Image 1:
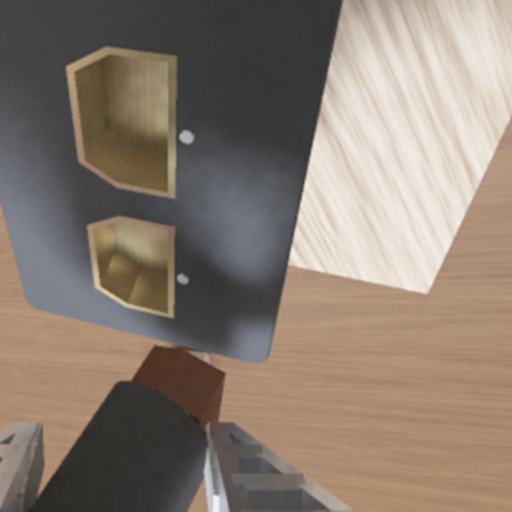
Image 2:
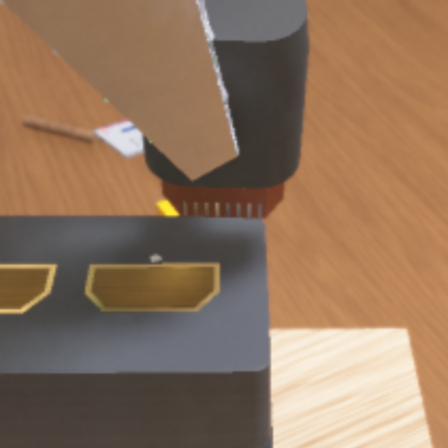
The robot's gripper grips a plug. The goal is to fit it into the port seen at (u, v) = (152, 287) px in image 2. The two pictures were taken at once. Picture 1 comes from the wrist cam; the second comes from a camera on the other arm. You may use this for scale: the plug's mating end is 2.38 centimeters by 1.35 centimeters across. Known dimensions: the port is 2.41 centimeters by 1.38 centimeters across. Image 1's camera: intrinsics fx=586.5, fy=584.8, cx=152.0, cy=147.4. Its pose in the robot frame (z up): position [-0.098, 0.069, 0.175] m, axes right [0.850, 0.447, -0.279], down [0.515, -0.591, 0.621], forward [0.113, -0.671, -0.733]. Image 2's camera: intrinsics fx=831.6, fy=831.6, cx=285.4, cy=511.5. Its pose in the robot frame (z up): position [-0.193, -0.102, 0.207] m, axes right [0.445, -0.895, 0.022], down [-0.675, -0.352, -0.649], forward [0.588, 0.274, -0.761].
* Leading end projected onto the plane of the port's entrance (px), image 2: [225, 248]

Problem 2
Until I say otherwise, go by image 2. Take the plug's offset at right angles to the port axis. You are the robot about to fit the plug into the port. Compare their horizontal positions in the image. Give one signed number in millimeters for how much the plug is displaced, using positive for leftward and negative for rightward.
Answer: -15.3 mm

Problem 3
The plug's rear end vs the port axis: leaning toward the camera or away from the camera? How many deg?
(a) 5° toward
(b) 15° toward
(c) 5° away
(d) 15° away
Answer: b
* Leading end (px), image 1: [187, 386]
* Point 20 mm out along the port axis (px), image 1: [93, 363]
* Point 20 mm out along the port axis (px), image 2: [141, 192]
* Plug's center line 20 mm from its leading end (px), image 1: [125, 491]
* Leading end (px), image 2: [223, 192]
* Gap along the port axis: 12.4 mm
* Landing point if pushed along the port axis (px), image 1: [202, 328]
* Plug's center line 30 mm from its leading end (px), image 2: [220, 52]
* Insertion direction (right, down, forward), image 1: [0.28, -0.62, 0.73]
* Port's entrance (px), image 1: [132, 266]

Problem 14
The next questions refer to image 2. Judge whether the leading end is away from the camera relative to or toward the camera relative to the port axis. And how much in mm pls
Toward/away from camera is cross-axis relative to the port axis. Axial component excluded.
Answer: Away, 12.6 mm

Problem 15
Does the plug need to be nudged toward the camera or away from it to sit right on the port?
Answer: Toward it
